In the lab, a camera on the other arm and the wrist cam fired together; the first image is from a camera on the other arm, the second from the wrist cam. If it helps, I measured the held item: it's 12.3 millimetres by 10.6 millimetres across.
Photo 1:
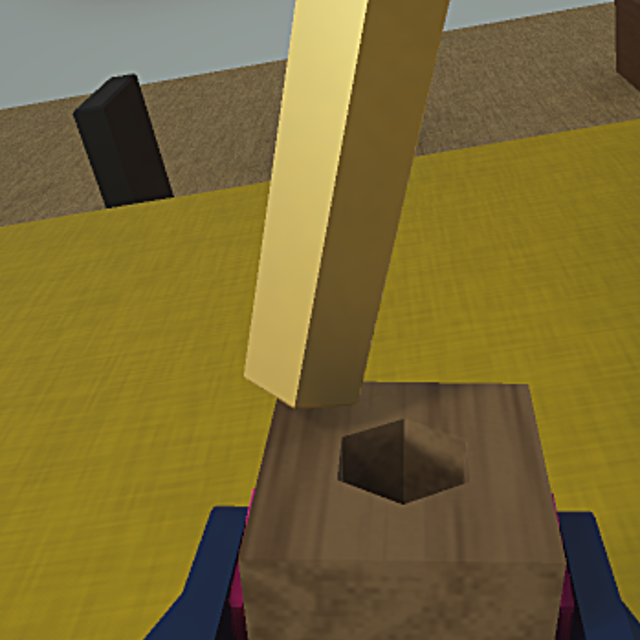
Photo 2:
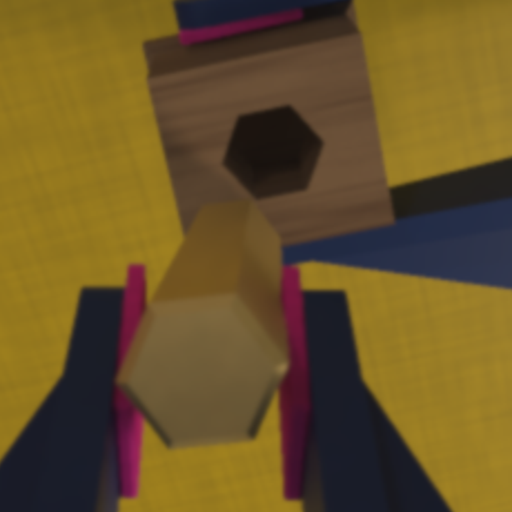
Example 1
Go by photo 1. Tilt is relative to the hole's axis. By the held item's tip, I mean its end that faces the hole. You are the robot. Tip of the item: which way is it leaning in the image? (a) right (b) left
b

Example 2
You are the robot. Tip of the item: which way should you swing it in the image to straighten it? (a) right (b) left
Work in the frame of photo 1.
a

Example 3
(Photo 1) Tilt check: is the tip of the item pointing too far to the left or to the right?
left

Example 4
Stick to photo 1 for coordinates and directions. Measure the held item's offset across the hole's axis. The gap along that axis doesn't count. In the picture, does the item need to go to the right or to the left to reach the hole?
It needs to go to the right.

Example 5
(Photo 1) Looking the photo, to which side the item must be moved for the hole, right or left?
Right

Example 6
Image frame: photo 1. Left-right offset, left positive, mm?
9 mm

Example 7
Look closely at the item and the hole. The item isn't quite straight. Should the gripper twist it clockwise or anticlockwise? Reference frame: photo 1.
anticlockwise

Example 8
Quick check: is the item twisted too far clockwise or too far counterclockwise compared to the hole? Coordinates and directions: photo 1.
clockwise

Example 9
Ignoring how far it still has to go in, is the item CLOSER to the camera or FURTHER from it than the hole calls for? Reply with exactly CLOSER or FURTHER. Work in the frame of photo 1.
FURTHER
